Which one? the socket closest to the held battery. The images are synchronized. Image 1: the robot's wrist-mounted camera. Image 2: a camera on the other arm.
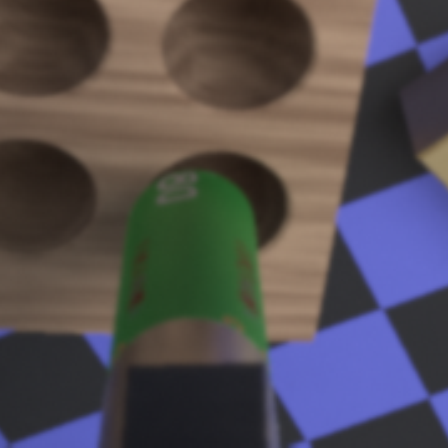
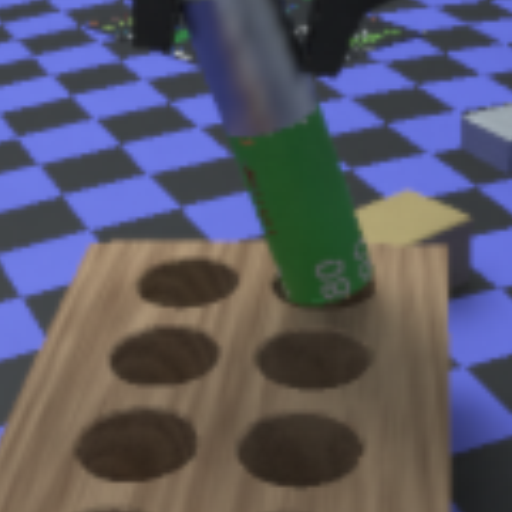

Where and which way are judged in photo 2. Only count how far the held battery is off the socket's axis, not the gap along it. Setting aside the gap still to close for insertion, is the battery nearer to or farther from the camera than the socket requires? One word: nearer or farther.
nearer

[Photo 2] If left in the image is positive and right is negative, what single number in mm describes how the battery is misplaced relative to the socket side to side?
-1.1 mm

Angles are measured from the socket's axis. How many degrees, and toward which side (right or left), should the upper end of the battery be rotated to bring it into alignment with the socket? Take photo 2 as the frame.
16° to the right

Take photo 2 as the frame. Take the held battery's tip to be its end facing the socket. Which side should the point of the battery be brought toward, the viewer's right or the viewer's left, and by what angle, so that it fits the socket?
The viewer's left, 16°

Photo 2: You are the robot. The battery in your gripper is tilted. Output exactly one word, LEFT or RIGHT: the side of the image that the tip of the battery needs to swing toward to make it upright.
LEFT
